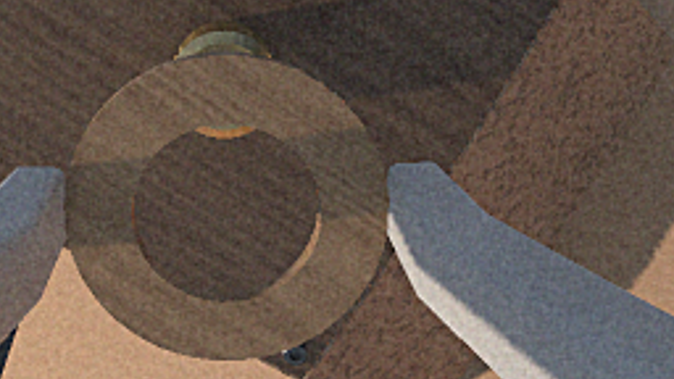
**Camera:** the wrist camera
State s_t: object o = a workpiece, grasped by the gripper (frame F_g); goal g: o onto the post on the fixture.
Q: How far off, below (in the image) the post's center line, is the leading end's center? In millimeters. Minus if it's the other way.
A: 10
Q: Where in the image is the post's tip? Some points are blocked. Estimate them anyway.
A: (224, 86)
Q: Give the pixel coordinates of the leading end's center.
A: (226, 206)
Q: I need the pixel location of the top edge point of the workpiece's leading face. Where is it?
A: (224, 51)
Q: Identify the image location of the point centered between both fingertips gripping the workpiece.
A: (226, 206)
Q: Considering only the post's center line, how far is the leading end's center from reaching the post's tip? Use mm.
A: Unclear from nearly end-on: probably 30 to 49 mm. A look from the side would settle it.
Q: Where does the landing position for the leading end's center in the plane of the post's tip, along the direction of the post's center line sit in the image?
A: (225, 139)
